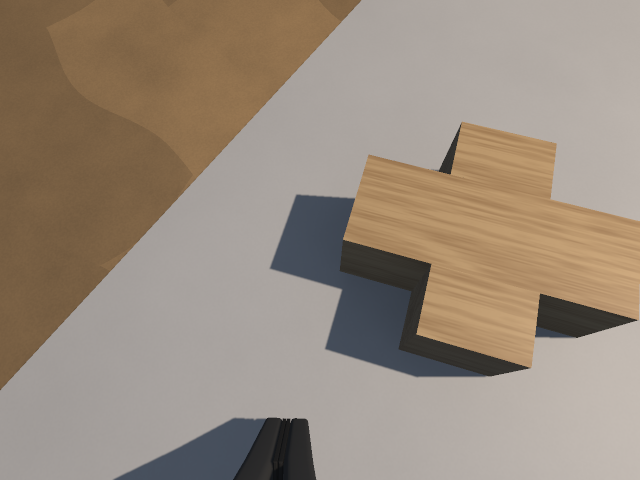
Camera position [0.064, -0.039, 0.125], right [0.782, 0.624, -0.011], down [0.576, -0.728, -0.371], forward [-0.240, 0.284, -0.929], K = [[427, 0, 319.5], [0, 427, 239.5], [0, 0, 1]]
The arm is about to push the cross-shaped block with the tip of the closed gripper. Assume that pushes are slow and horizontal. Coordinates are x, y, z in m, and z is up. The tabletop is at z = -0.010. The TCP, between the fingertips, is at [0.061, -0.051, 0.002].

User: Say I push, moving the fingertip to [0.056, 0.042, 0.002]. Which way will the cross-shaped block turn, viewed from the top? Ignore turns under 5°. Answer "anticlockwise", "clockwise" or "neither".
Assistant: clockwise

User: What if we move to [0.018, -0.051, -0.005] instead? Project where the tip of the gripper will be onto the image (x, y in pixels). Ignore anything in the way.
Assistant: [179, 340]
